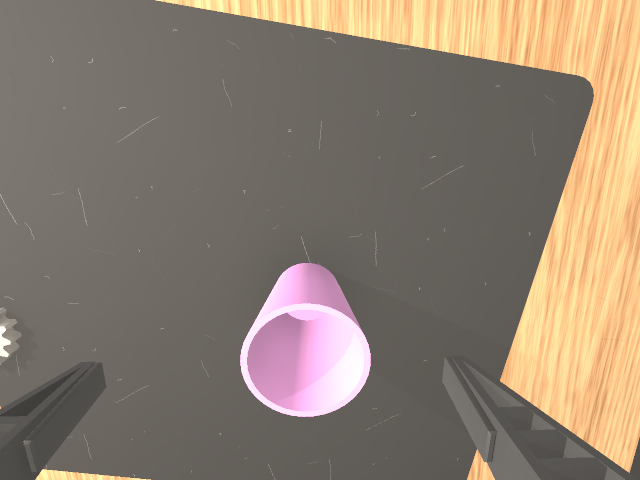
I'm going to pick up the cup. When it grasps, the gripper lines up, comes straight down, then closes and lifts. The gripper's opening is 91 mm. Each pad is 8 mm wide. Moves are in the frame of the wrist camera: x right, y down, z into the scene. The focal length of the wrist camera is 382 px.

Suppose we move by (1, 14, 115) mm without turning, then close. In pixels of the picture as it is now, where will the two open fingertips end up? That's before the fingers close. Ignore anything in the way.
(221, 328) and (381, 325)

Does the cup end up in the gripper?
Yes.
